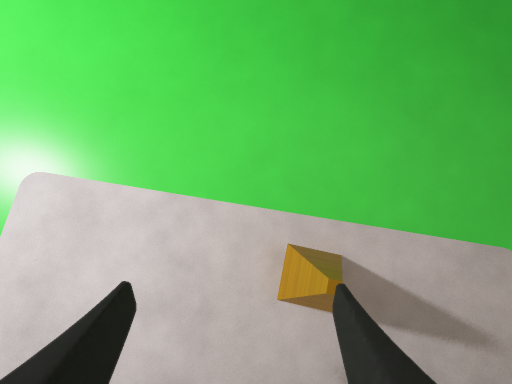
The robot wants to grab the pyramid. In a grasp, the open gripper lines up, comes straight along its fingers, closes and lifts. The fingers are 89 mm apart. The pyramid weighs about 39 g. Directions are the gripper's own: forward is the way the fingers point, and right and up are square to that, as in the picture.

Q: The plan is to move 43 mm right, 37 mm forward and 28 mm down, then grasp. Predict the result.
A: It's held firmly, and lifts cleanly.

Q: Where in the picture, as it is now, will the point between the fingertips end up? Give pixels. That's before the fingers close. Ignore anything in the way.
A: [310, 281]

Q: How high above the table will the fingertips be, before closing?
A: 32 mm

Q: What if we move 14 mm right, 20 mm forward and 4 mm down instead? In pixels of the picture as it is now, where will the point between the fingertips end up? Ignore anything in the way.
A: [264, 270]

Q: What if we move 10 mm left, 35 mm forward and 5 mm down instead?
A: [222, 253]

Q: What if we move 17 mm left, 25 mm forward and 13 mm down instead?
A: [207, 277]

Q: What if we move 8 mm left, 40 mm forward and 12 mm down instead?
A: [226, 257]
